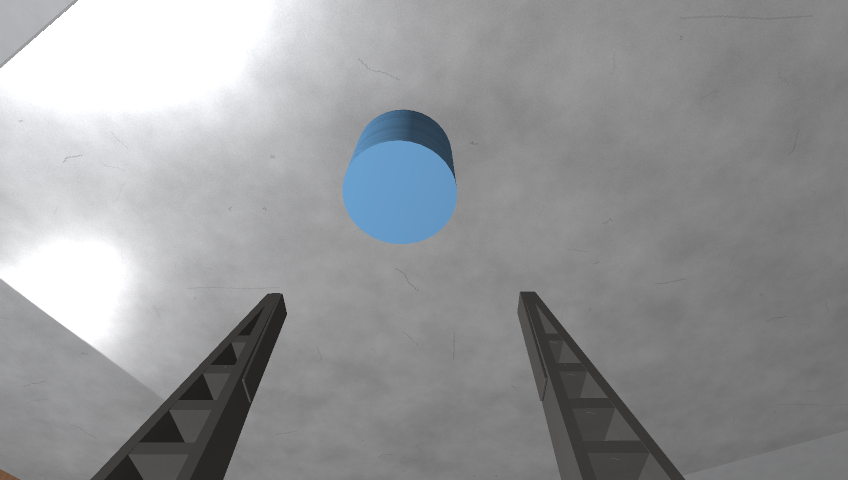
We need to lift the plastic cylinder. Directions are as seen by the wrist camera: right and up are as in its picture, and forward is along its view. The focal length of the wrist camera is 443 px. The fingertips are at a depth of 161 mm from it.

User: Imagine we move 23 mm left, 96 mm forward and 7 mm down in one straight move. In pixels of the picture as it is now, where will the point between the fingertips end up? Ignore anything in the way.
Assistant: (369, 290)

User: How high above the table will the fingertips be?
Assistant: 68 mm

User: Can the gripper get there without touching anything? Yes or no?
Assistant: Yes
